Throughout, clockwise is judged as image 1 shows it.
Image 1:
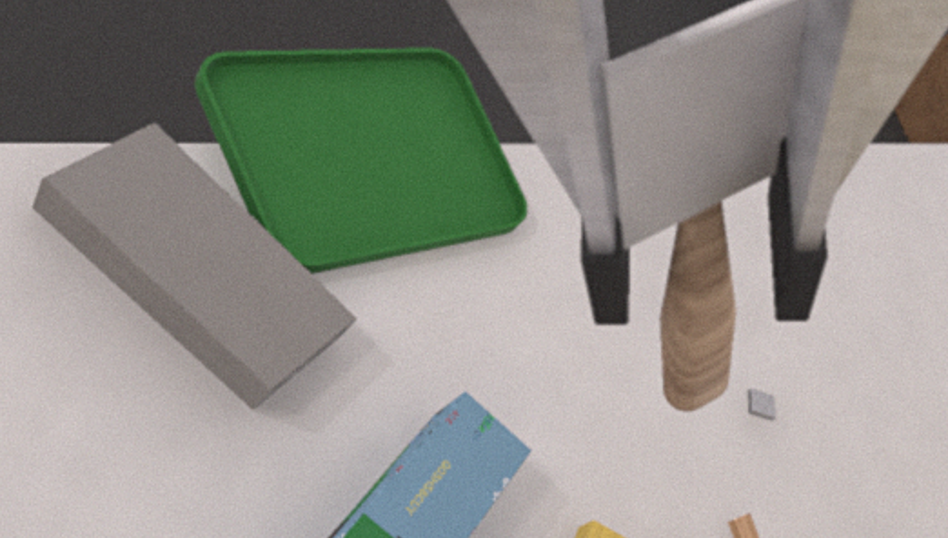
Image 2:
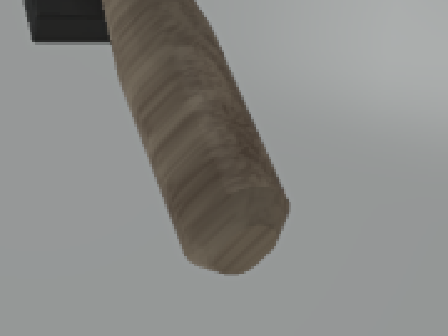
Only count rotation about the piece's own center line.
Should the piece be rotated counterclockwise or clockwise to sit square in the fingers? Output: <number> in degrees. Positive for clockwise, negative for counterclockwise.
30

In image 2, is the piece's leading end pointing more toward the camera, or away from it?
toward
